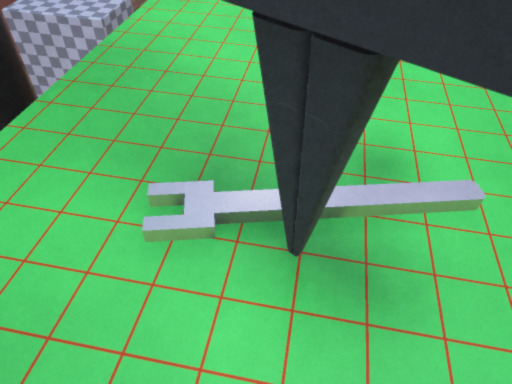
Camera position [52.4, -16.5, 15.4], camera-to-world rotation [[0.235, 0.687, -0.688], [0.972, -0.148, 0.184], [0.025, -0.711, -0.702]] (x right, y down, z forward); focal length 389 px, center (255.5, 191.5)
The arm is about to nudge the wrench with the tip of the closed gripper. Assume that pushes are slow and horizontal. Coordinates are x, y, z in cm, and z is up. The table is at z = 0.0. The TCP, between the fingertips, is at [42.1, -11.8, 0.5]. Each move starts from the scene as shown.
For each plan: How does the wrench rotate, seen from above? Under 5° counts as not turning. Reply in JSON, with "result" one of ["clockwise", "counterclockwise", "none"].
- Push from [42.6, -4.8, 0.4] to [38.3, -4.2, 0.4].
{"result": "counterclockwise"}
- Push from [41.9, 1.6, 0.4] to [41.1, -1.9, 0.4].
{"result": "none"}
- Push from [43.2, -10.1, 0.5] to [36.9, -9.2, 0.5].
{"result": "counterclockwise"}
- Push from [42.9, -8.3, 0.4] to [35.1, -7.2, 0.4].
{"result": "counterclockwise"}
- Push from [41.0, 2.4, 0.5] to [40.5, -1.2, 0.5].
{"result": "none"}
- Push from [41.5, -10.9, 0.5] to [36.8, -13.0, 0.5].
{"result": "clockwise"}
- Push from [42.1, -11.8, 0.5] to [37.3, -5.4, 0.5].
{"result": "counterclockwise"}
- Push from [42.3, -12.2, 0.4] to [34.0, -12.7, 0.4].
{"result": "clockwise"}
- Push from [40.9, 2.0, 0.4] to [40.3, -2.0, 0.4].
{"result": "none"}
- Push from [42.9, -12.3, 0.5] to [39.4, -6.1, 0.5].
{"result": "counterclockwise"}
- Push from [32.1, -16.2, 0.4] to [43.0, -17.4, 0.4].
{"result": "counterclockwise"}
